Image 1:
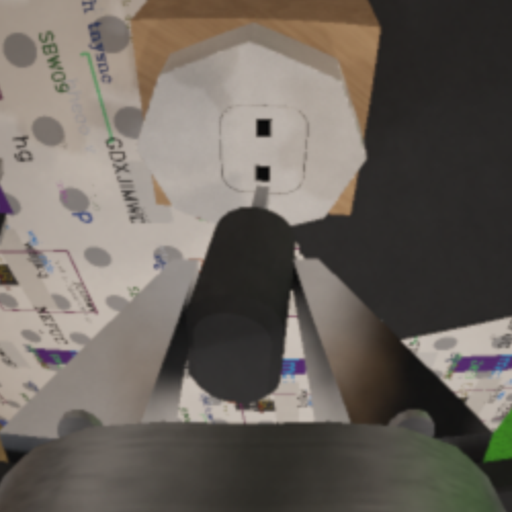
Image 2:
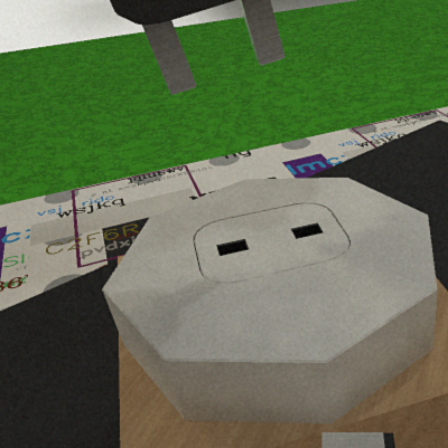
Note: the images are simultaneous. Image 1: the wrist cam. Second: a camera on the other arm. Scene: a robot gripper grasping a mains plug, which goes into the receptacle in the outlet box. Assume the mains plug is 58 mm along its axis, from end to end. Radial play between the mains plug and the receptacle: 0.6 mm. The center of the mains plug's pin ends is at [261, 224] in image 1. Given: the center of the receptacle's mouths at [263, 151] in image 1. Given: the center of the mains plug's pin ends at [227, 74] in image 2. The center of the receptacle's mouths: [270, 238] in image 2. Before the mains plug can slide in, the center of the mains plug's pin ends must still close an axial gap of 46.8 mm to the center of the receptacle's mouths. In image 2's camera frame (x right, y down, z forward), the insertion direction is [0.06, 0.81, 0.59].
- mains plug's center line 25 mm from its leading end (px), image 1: [251, 272]
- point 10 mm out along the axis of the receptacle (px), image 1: [261, 166]
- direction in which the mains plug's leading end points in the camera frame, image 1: [0.14, -0.61, 0.78]
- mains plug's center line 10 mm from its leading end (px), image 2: [213, 32]
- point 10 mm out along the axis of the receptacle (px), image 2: [265, 208]
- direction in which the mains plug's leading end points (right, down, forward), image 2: [0.19, 0.72, 0.67]
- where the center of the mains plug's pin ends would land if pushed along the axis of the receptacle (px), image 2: [255, 238]
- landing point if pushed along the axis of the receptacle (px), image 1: [268, 143]
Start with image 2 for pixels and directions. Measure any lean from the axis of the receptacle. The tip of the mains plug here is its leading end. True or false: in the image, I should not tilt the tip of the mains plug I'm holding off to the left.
False
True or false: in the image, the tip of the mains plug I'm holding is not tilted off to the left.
True
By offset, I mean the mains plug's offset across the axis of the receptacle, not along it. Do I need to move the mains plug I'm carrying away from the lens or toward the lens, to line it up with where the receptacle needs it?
I need to move it toward the lens.
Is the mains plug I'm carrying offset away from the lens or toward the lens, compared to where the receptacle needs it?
It's offset away from the lens.
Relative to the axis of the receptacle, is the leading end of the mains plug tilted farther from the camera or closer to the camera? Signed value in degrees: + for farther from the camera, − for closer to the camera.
5
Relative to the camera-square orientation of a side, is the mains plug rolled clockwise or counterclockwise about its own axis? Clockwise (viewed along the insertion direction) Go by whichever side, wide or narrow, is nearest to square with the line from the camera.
counterclockwise
